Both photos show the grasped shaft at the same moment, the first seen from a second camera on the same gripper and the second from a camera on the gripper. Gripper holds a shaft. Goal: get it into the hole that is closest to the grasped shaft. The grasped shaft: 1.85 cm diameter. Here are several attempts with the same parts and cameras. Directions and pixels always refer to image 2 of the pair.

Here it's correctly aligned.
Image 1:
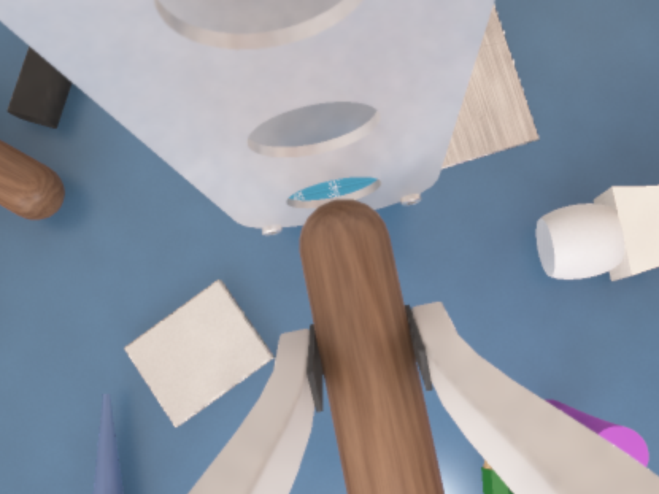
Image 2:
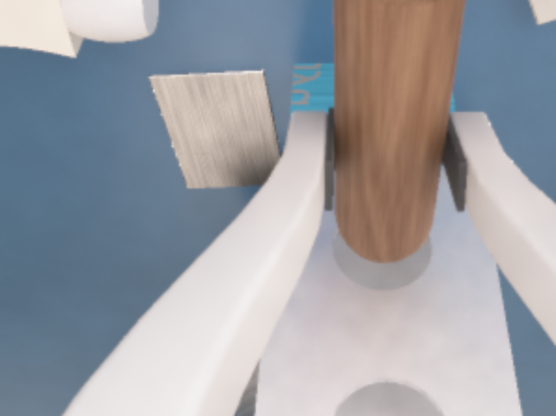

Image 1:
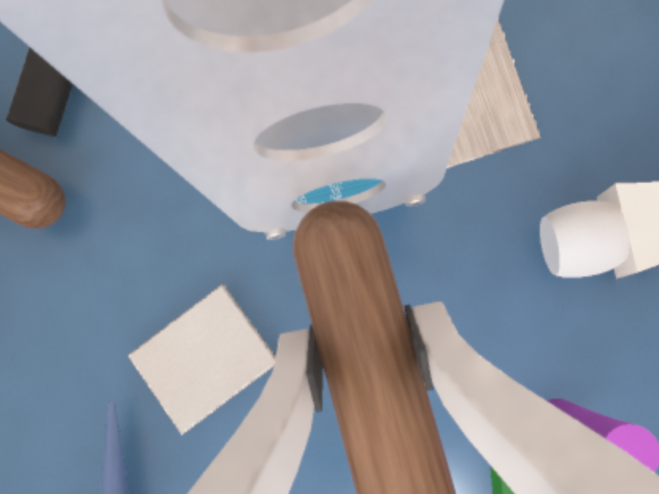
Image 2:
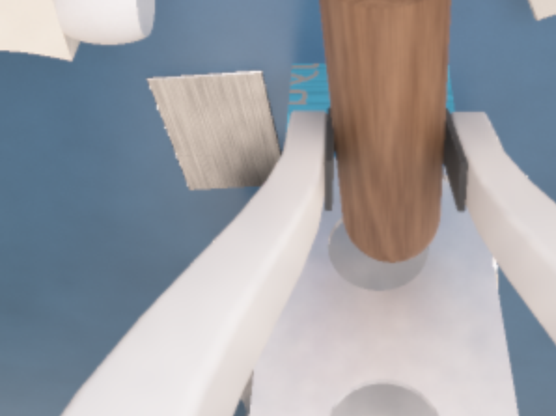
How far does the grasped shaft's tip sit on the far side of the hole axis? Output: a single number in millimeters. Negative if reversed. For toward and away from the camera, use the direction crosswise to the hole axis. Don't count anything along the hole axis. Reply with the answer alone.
1
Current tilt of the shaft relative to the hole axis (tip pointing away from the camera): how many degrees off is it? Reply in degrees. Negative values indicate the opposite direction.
0
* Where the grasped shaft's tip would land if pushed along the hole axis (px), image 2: [391, 242]

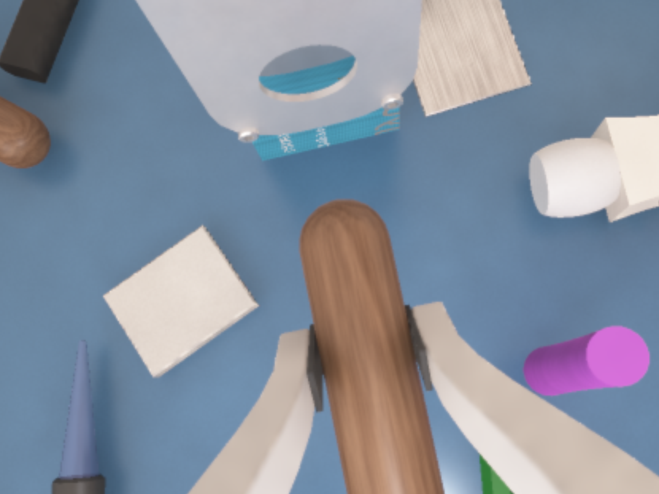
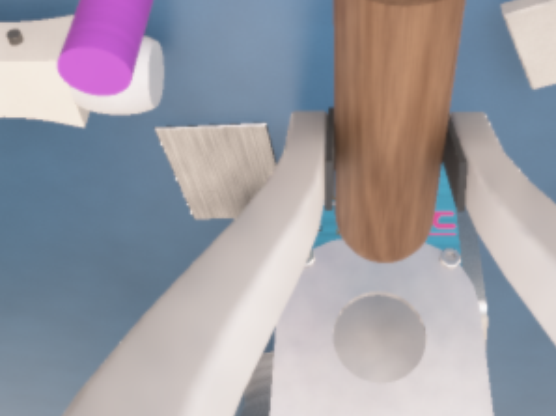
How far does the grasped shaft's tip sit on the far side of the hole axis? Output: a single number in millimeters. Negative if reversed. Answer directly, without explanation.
9
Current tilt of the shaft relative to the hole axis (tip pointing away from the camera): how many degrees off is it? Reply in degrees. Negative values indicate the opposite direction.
-5
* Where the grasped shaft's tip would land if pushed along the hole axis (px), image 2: [378, 293]

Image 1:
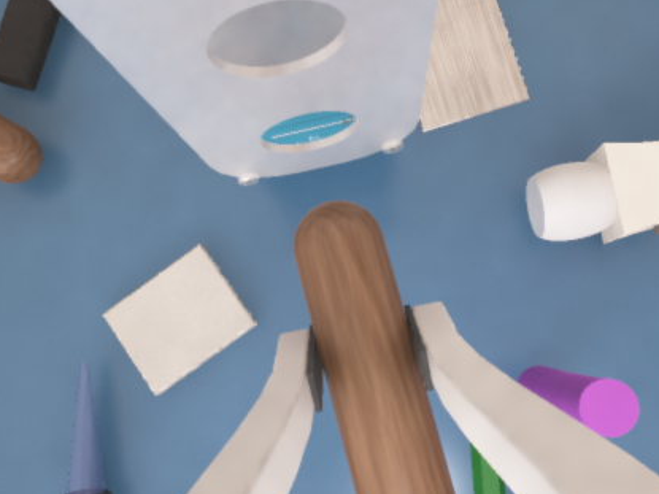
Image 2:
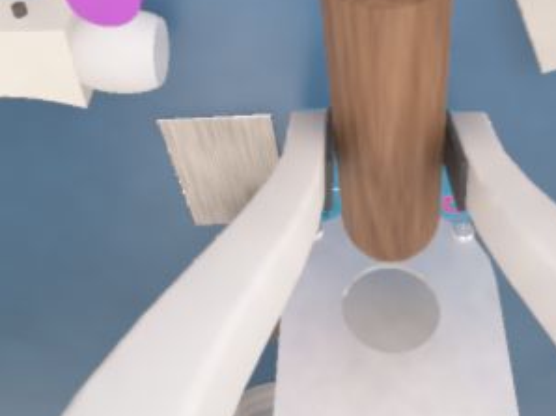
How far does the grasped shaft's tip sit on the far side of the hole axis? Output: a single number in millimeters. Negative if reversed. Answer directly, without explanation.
7
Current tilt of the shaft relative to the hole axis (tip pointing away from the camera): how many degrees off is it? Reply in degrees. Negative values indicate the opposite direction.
1
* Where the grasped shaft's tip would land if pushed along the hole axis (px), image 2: [388, 274]

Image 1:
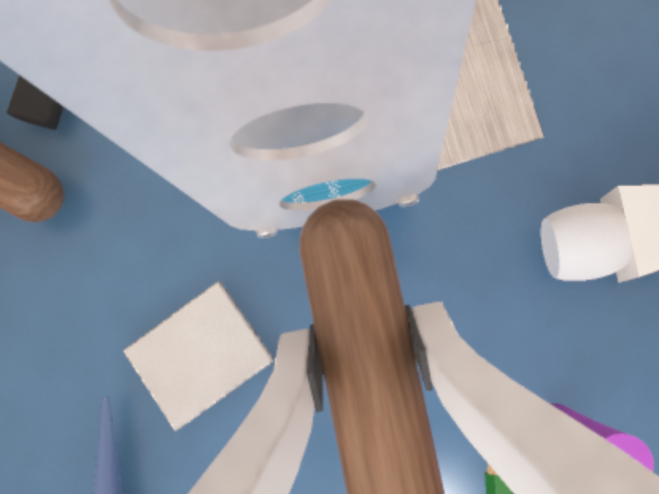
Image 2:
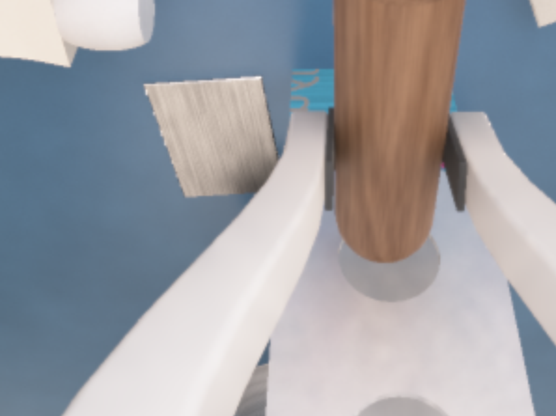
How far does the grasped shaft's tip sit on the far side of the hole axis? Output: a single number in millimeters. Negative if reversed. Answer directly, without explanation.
3
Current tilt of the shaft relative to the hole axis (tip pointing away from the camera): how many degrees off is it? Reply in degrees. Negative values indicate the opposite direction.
0
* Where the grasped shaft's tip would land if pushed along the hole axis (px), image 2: [382, 242]
